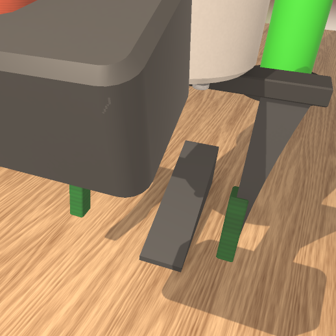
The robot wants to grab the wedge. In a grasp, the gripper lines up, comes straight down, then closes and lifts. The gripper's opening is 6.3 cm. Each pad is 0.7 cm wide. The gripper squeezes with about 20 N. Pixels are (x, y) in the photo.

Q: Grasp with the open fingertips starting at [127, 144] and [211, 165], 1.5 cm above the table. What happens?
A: A finger hits the wedge on the way in.
